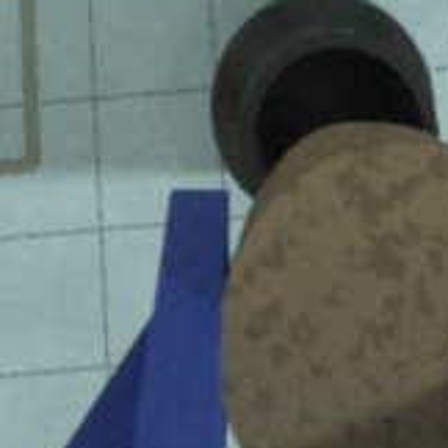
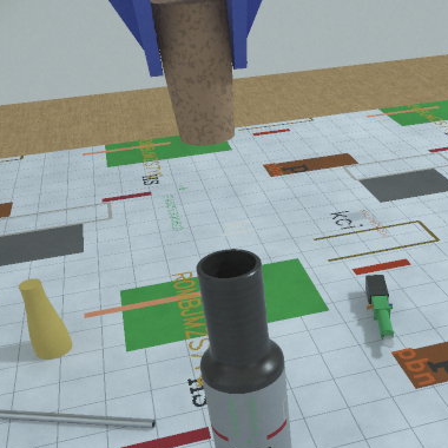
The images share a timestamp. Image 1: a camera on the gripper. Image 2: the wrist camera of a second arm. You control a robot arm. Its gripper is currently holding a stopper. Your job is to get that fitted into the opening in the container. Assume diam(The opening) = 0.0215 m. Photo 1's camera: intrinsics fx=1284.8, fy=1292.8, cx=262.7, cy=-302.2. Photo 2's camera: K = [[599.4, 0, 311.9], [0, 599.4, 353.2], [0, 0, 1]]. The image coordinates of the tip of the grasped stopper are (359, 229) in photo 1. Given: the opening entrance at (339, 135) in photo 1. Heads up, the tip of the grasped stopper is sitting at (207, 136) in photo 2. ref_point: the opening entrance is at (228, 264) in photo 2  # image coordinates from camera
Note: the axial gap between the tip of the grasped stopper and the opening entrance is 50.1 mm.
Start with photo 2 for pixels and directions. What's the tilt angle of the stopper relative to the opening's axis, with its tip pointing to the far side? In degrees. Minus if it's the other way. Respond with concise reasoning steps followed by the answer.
If it were straight, the stopper would be seen about 73° from end-on
It's seen about 73° from end-on
Its rear end leans 73 - 73 = 0°
Answer: 0
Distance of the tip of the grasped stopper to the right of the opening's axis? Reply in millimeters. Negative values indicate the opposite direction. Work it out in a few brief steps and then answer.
Tip at (207, 136), opening at (228, 264)
Gap along the axis ≈ 50.1 mm
Pushed straight in, it lands at (226, 268)
Its miss has a component of 2.9 px left
Scale that way ≈ 2.61 px/mm
Offset = 2.9 / 2.61 = 1.1 mm
Answer: -1.1
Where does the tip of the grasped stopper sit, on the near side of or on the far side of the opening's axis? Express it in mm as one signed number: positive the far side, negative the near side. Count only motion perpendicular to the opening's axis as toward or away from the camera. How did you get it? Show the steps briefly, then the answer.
Tip at (207, 136), opening at (228, 264)
Gap along the axis ≈ 50.1 mm
Pushed straight in, it lands at (226, 268)
Its miss has a component of 4.1 px to the near side
Scale that way ≈ 1.27 px/mm
Offset = 4.1 / 1.27 = 3.2 mm
Answer: -3.2
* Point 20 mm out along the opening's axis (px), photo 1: (350, 152)
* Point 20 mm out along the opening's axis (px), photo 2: (222, 216)
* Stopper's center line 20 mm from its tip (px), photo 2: (198, 71)
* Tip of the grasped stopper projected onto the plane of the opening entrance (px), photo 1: (330, 161)
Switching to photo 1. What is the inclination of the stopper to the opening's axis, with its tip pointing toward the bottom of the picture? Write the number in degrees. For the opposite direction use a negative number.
0
